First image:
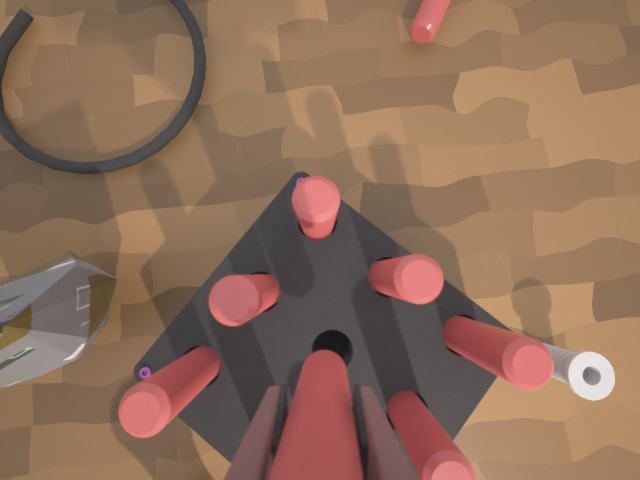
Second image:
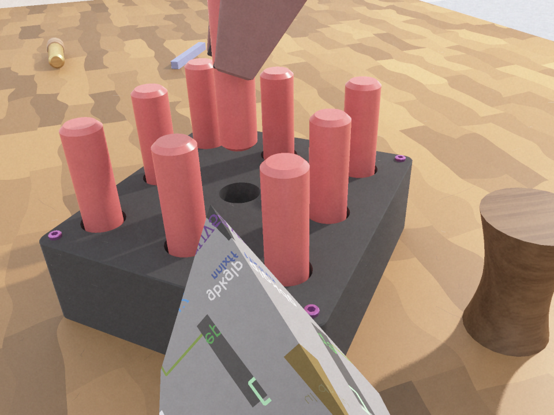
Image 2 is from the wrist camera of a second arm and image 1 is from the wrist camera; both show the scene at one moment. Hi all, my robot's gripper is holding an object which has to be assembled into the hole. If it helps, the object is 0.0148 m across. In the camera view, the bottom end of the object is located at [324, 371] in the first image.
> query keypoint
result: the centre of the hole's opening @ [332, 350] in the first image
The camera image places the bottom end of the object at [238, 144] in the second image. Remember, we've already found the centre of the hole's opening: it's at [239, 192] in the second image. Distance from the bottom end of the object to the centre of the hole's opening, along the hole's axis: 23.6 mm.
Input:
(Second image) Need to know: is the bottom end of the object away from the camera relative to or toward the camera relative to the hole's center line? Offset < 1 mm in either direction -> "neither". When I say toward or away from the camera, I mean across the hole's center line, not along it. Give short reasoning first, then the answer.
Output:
The second image: tip at [238, 144], hole at [239, 192]
The first image: tip at [324, 371], hole at [332, 350]
Let g be the gap along the axis, d the offset away from the second image's camera, and s the offset to the right in the second image
s ≈ 1.0 mm
In the second image it looks 18.7 mm out along the axis: 0.87 g + 0.5 d = 18.7
In the first image it looks -3.7 mm across the axis (right is positive): 0.96 d - 0.29 s = -3.7
Solving: g = 23.5 mm, d = -3.6 mm
Answer: toward
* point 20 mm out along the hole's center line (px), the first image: [334, 366]
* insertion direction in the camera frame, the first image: [0.00, 0.11, 0.99]
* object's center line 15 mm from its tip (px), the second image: [236, 108]
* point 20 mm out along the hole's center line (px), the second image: [236, 149]
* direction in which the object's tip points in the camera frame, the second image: [0.01, 0.83, 0.56]
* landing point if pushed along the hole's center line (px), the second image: [242, 196]
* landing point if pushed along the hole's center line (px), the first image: [323, 352]
